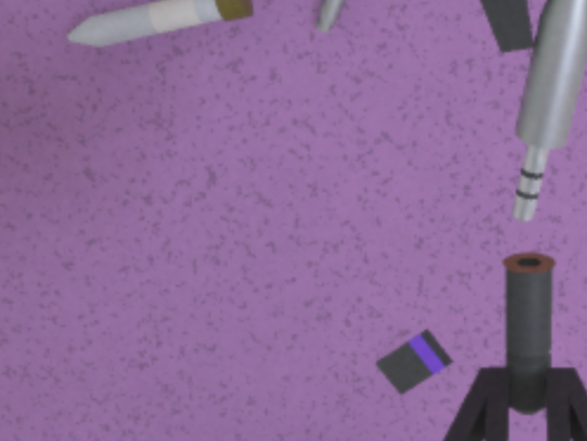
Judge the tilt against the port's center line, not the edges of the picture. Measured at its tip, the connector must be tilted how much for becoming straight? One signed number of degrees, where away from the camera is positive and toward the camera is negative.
-7°

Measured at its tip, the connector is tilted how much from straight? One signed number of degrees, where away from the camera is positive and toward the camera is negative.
+7°

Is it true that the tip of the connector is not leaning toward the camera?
Yes

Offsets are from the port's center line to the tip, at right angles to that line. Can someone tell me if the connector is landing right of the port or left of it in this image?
It's landing left of it.

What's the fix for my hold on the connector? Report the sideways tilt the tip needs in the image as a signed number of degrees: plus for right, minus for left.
12°

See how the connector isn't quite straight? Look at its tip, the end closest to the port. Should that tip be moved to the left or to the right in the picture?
Right

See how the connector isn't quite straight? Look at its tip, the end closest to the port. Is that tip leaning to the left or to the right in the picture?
Left
